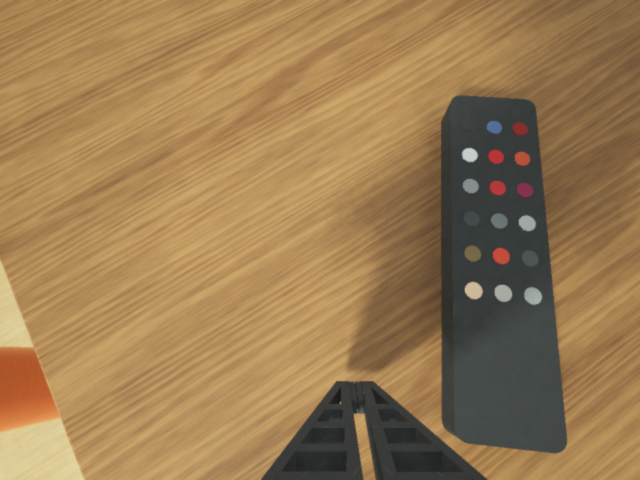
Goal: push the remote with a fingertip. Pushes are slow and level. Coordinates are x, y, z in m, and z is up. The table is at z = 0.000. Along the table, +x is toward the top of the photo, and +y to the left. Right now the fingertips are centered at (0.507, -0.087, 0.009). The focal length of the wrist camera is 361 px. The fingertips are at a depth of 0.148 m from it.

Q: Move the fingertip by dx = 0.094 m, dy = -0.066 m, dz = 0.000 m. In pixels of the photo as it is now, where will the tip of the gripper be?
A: (485, 177)

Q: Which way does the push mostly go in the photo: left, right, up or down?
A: up

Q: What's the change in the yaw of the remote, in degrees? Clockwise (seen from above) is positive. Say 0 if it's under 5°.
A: 11

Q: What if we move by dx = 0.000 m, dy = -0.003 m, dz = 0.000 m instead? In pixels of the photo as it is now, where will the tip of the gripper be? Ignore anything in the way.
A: (362, 387)

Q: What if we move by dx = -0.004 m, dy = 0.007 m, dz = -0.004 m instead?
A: (338, 397)
